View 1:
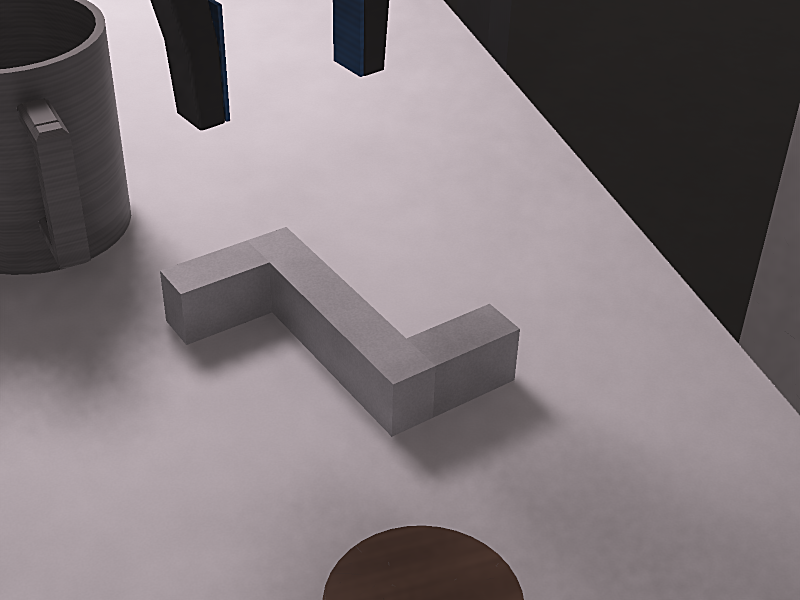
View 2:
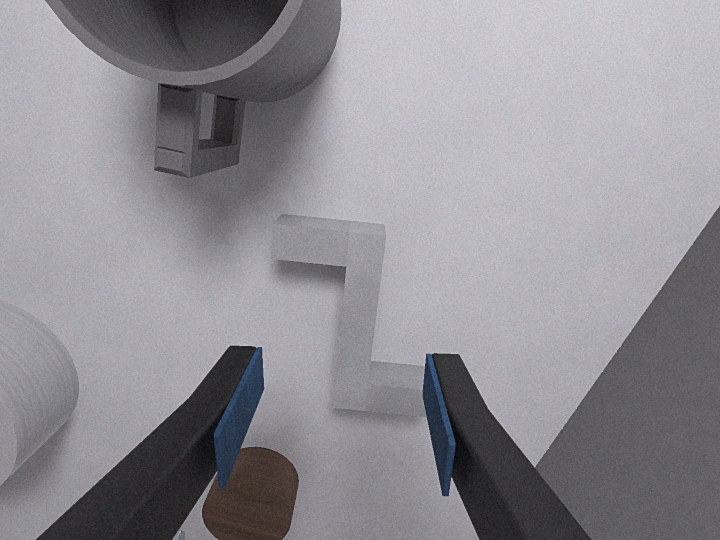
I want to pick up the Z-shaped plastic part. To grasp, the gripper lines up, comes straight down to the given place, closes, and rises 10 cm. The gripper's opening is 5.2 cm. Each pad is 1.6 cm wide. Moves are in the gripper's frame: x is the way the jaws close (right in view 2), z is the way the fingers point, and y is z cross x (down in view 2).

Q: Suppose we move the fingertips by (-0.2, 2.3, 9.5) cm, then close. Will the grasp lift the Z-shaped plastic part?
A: Yes

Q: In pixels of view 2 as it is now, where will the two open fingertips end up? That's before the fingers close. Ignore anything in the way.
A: (303, 310) and (396, 313)

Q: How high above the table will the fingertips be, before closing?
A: 0.5 cm

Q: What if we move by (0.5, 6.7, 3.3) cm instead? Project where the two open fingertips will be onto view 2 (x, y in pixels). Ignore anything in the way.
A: (299, 456) and (414, 461)

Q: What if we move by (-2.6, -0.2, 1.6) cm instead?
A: (202, 336) and (347, 342)

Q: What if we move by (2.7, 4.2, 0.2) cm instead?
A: (344, 468) and (487, 474)

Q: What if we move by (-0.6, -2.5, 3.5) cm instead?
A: (267, 261) and (402, 266)
